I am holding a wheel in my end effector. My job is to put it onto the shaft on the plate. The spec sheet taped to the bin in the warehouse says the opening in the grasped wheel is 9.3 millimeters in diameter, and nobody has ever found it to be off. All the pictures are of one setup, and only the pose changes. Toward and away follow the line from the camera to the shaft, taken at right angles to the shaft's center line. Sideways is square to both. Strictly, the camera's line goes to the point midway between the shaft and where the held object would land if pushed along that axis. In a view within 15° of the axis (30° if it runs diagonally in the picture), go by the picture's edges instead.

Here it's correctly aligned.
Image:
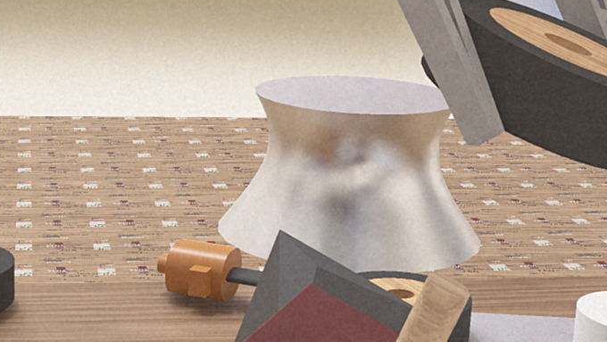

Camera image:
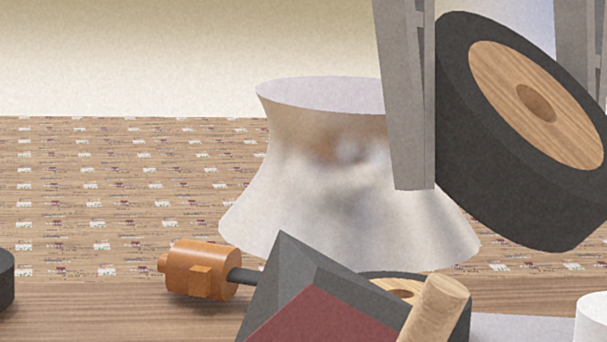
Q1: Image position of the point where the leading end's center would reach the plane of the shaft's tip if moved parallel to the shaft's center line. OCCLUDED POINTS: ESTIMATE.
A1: (420, 287)

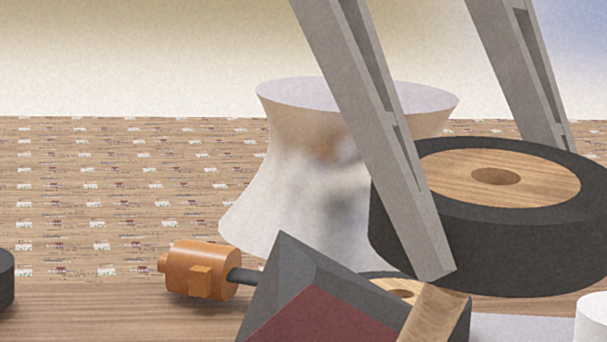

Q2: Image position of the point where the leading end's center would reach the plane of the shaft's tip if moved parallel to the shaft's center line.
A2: (463, 297)

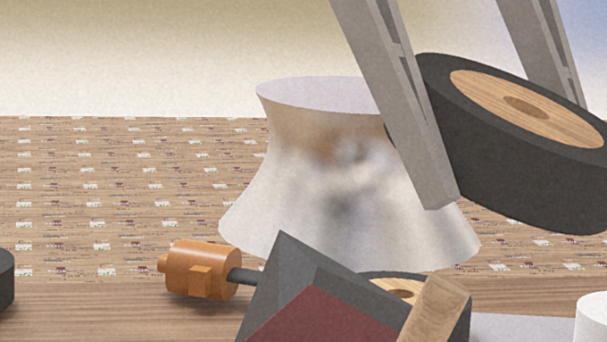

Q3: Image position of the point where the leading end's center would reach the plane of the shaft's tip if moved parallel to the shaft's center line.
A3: (441, 279)
